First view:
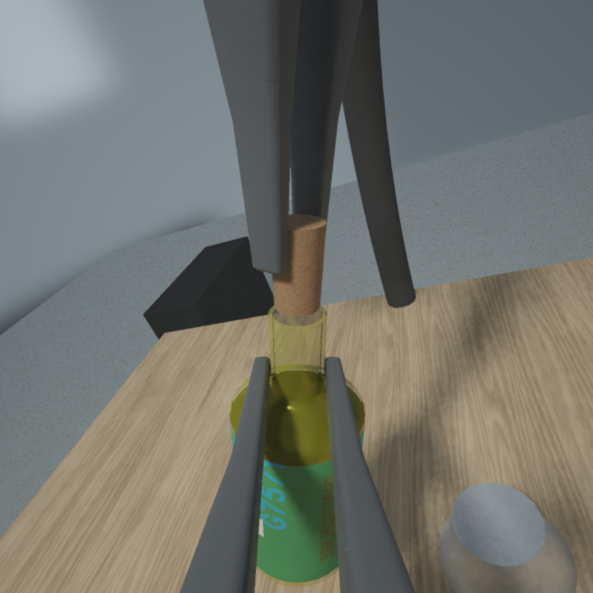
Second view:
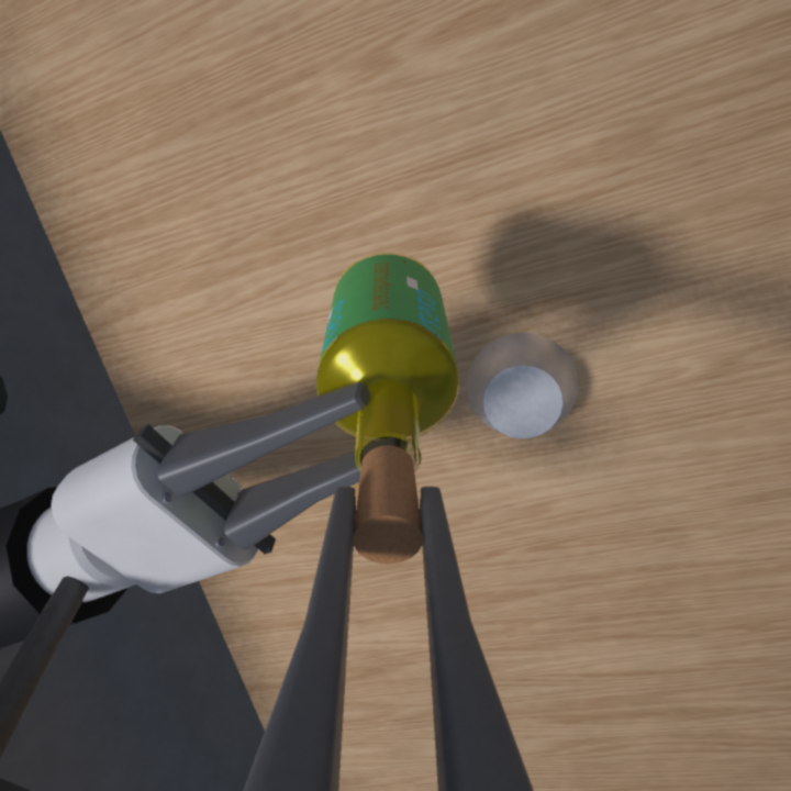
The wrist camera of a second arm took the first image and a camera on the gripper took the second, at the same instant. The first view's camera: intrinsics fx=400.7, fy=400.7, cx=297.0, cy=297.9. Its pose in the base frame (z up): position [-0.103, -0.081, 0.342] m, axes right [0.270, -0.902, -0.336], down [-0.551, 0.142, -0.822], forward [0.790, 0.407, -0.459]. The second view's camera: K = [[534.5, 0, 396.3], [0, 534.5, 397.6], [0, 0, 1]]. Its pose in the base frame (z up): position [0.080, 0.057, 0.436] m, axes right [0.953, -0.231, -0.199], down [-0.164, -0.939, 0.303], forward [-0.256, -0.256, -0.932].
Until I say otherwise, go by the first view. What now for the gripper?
It's lined up and straight, so push it straight in.
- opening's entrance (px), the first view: (297, 313)
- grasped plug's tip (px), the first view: (297, 305)
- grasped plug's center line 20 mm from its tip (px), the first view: (297, 259)
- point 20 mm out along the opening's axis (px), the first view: (297, 268)
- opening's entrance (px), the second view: (388, 458)
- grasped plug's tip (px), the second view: (387, 465)
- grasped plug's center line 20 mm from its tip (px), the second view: (387, 505)
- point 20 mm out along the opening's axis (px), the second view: (388, 497)
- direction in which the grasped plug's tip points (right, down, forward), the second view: [-0.02, -0.55, 0.83]
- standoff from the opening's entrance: 4 mm
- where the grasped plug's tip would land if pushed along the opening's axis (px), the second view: (387, 458)
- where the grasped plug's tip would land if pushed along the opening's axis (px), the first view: (297, 313)
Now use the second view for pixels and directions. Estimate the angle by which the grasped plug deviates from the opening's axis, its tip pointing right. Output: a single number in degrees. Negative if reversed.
0.0
